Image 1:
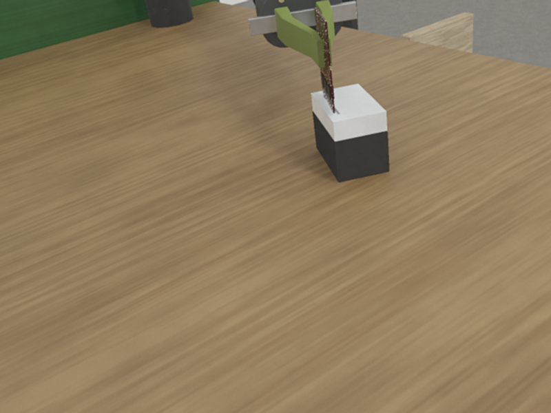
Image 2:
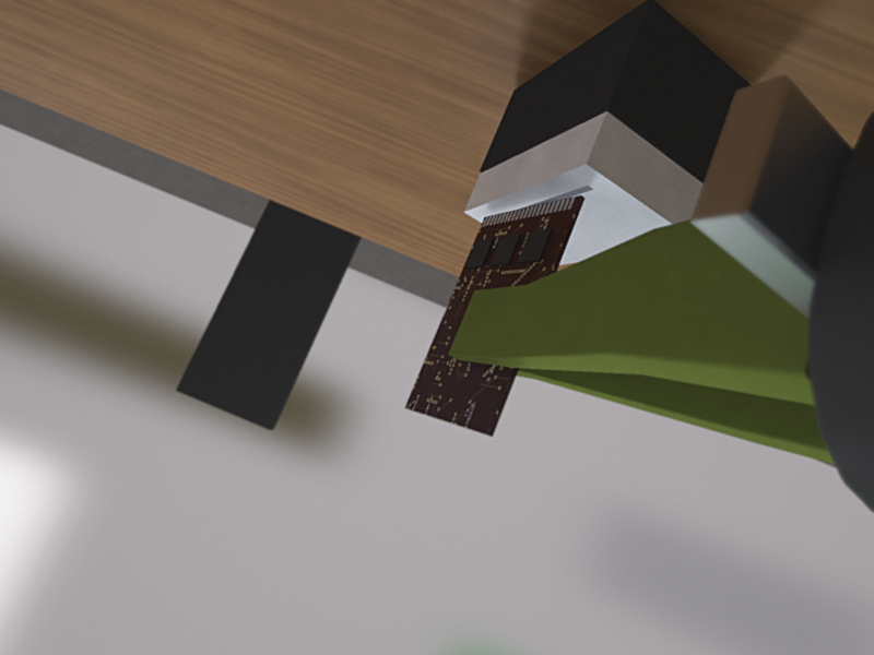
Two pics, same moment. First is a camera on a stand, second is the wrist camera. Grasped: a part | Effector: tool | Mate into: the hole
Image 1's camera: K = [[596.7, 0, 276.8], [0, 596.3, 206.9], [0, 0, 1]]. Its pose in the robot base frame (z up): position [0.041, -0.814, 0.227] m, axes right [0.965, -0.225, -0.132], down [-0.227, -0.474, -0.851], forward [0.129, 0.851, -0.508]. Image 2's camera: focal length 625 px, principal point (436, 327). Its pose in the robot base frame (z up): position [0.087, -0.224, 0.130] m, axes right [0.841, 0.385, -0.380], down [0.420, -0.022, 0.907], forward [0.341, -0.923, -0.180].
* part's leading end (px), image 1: (328, 102)
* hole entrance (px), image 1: (330, 103)
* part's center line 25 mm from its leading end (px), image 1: (325, 72)
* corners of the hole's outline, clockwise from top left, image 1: (321, 94), (324, 94), (340, 113), (337, 114)
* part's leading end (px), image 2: (529, 208)
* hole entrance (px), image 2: (540, 204)
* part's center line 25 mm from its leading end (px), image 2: (499, 282)
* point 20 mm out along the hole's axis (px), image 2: (516, 263)
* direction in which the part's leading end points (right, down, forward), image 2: [0.38, -0.91, 0.18]
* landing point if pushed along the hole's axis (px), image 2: (531, 202)
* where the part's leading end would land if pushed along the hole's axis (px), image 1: (328, 105)
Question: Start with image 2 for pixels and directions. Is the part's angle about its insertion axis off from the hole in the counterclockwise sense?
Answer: No.
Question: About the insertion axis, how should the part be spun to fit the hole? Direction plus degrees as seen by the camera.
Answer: CCW 5°
